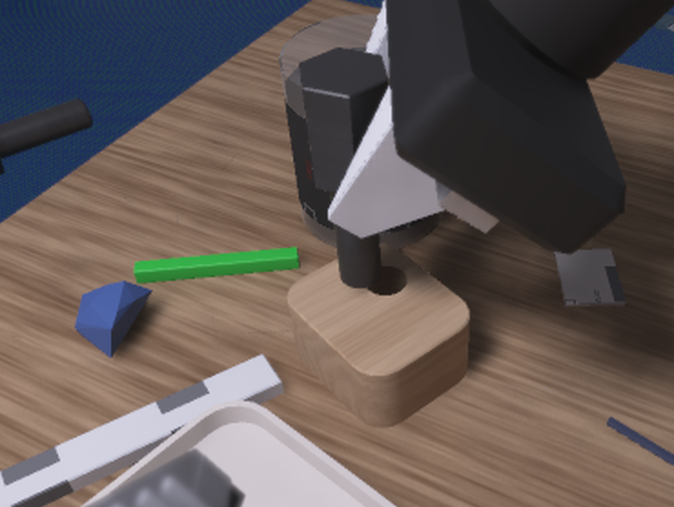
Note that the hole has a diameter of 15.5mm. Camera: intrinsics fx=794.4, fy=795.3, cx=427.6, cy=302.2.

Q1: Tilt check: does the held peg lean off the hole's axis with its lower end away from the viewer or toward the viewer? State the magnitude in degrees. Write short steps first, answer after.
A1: If it were straight, the held peg would be seen about 47° from end-on
It's seen about 46° from end-on
Its back end leans 47 - 46 = 1° toward the viewer, so its lower end points away from the viewer
Answer: away, 1°
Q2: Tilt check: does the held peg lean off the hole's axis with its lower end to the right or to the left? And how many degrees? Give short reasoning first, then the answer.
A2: Lower end at x=361, y=276
50 mm back along its center line: x=351, y=162
If it were straight, that would be at x=351, y=159
The difference has a component of 0.1 px to the left
At about 3.2 px/mm, that's 0.1 / 3.2 = 0.0 mm
Its back end leans asin(0.0 / 50) = 0° that way
Answer: 0°
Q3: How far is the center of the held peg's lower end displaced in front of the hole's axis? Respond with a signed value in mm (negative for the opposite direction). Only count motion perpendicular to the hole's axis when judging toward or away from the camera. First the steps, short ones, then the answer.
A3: Lower end at x=361, y=276, hole at x=386, y=280
Gap along the axis ≈ 1.8 mm
Pushed straight in, it lands at x=361, y=279
Its miss has a component of 2.4 px away from the viewer
Scale that way ≈ 1.9 px/mm
Offset = 2.4 / 1.9 = 1.3 mm
Answer: -1.3
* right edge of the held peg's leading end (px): x=378, y=275
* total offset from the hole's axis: 8.9 mm
